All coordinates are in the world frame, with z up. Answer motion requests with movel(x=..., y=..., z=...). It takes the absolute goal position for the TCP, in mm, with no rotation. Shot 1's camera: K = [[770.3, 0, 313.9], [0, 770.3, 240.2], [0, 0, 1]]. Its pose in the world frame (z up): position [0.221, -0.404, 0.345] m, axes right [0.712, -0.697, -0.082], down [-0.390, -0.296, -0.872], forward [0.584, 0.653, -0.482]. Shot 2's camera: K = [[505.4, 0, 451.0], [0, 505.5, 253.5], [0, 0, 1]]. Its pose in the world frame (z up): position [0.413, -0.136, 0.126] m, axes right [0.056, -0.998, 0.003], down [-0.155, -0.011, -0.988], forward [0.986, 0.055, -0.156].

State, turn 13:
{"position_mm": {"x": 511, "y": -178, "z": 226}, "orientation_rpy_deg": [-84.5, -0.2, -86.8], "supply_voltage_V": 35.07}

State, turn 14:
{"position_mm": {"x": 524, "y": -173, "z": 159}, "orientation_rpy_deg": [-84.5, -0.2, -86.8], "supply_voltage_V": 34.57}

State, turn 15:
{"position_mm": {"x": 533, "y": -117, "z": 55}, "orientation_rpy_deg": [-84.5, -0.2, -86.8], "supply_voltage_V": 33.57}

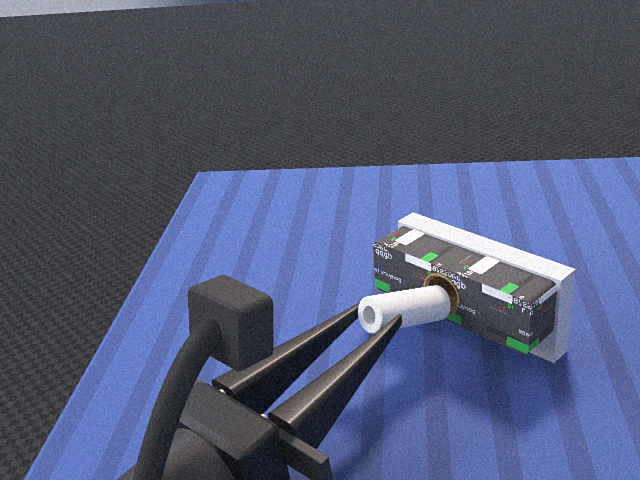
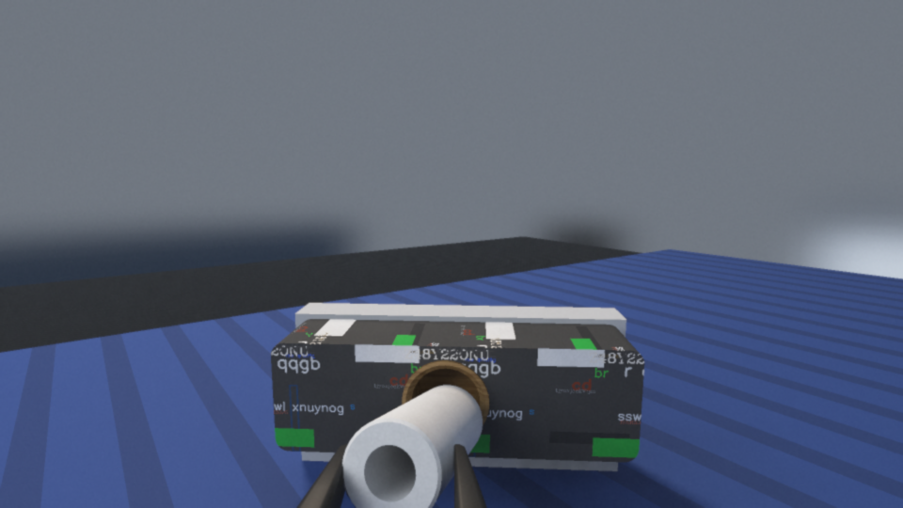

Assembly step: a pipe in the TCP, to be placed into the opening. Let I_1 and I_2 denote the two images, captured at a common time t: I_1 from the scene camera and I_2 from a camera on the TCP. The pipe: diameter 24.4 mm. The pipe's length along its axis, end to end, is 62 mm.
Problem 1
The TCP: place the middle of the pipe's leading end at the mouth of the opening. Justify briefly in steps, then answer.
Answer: Now at {"x": 533, "y": -117, "z": 55}
Move by {"x": 6, "y": 1, "z": 4}
x: 533 + 6 = 539
y: -117 + 1 = -116
z: 55 + 4 = 59
So: movel(x=539, y=-116, z=59)
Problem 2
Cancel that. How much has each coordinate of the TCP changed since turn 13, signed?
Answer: {"x": 22, "y": 61, "z": -171}
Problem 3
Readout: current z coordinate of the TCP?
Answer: 55
